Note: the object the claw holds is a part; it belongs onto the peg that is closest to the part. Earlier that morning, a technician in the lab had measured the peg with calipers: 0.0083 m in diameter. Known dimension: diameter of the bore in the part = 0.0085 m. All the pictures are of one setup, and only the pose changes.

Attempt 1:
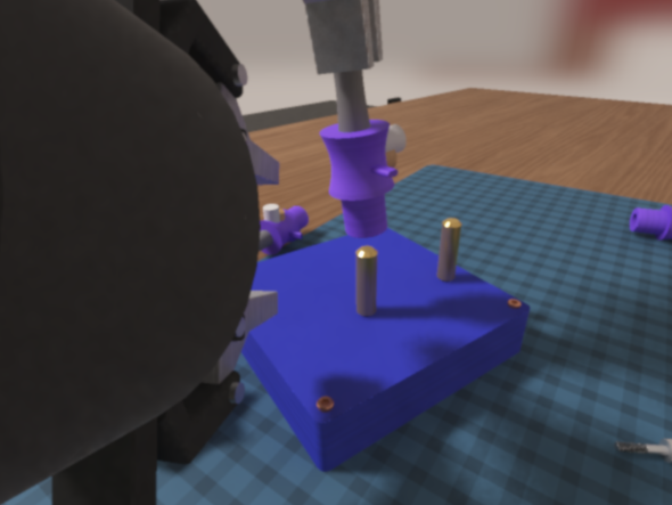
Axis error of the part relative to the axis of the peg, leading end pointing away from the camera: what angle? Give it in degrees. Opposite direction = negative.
1.4

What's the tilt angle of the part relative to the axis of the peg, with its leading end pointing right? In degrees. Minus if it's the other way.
6.6

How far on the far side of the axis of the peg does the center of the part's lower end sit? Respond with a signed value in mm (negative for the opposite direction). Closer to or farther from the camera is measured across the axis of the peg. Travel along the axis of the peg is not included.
2.6

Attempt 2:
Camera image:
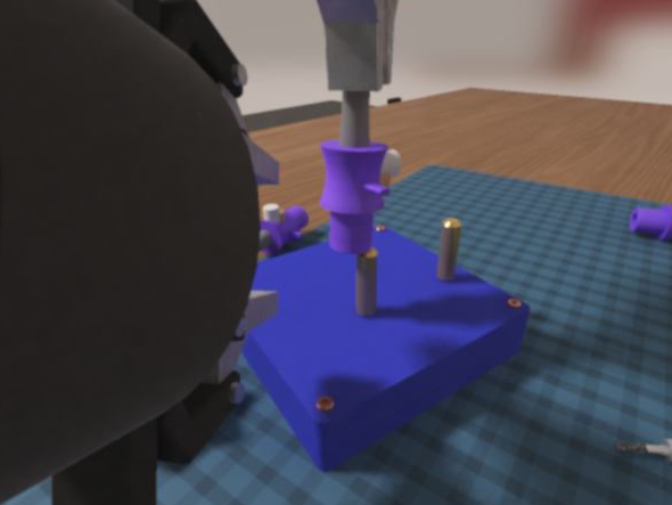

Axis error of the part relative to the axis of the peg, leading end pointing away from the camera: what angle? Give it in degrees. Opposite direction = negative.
-4.8

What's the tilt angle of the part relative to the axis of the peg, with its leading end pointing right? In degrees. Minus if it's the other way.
-2.3

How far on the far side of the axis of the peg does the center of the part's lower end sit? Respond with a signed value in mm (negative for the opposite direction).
0.2

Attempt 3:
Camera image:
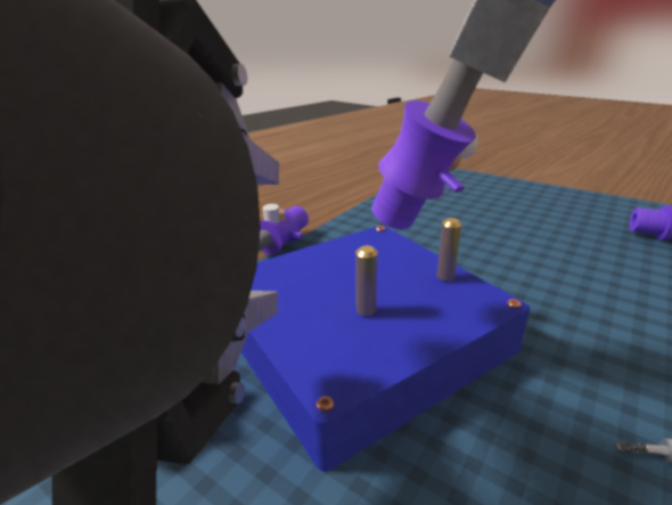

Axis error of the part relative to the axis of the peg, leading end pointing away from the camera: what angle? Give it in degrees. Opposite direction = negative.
11.6

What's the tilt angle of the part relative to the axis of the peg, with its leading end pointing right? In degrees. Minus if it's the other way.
-20.6

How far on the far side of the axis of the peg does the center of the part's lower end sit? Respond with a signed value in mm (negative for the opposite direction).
-1.7

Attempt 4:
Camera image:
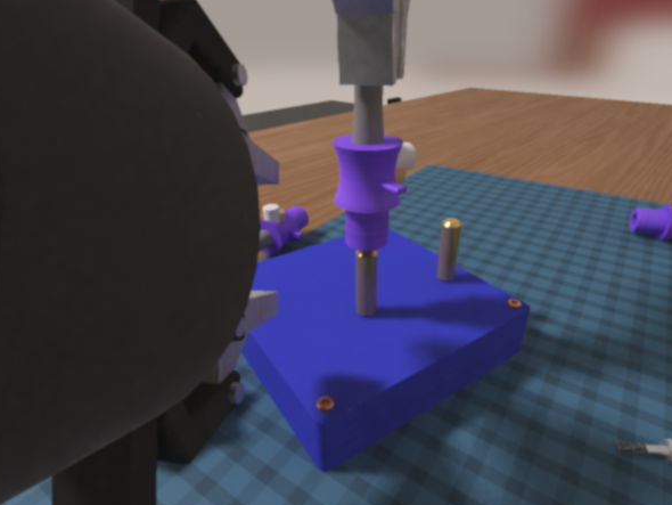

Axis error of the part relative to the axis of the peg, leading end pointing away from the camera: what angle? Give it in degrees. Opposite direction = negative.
0.0

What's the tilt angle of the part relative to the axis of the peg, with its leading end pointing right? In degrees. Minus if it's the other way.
0.0

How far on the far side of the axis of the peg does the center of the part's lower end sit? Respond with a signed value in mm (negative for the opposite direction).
0.0

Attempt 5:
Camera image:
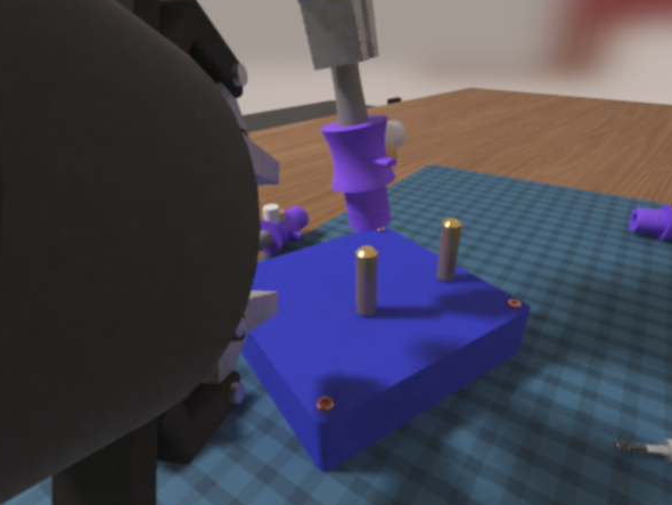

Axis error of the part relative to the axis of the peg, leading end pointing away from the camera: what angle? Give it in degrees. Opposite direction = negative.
-1.9

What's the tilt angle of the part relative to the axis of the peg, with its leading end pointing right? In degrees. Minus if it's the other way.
9.6

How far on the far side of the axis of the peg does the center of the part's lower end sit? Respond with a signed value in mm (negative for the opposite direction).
5.7

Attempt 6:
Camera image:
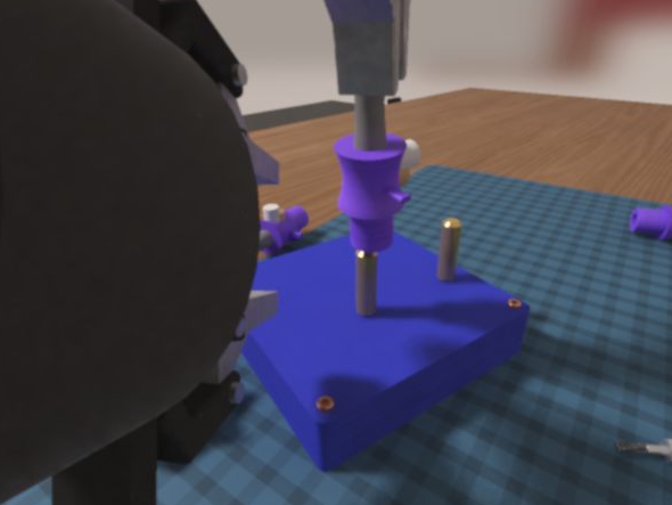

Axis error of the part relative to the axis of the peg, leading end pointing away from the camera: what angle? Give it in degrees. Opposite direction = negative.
7.8

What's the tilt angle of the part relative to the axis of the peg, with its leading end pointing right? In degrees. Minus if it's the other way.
1.6

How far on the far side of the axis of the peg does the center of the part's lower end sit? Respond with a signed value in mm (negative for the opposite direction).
-0.1

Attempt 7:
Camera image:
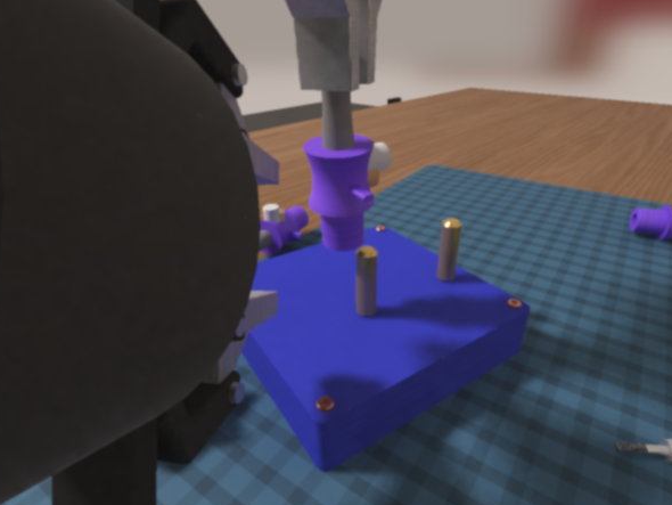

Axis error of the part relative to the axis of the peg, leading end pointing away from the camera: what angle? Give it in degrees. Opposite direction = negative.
5.5

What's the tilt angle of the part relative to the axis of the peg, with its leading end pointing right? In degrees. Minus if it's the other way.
1.3

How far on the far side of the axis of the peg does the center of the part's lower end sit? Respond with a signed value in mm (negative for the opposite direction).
2.4

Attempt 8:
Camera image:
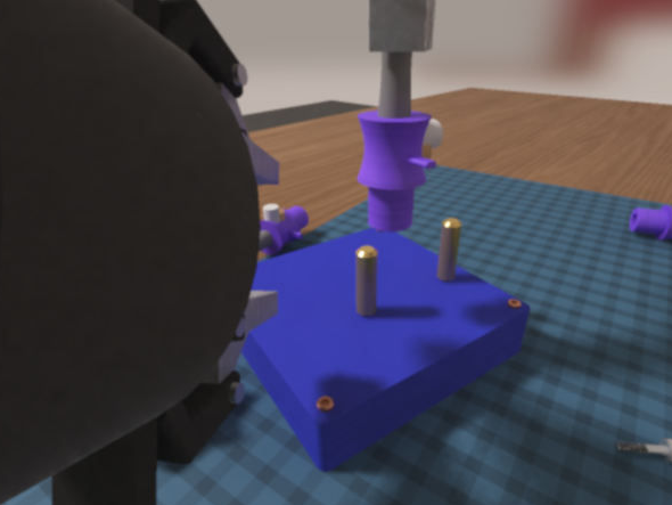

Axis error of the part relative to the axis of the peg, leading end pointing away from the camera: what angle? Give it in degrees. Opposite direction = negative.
-1.2

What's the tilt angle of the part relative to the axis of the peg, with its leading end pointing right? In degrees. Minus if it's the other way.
-0.1

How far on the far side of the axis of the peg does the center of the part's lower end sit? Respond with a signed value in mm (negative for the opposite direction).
-1.4
